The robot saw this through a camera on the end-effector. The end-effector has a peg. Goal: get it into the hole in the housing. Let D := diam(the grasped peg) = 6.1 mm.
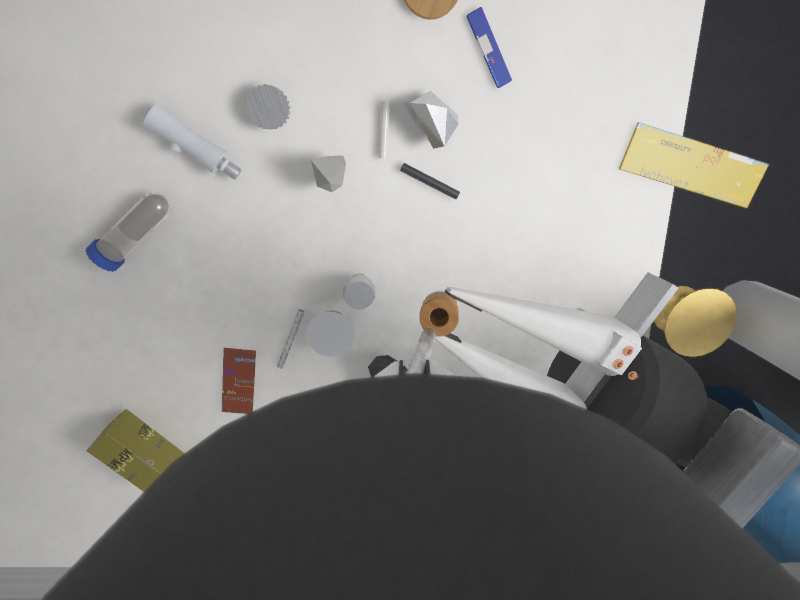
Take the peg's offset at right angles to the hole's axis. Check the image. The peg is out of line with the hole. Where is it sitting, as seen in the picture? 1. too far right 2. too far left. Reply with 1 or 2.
2

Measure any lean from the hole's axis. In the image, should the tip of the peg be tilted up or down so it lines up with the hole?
down

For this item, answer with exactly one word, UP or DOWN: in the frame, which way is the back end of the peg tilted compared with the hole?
DOWN

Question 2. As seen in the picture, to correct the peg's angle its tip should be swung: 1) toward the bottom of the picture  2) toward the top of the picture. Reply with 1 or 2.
1

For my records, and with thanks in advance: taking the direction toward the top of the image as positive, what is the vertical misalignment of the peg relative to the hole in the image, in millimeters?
-7 mm

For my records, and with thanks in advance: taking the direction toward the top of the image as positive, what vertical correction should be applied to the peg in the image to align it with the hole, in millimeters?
+7 mm

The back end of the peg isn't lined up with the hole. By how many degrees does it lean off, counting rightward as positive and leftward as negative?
-3°
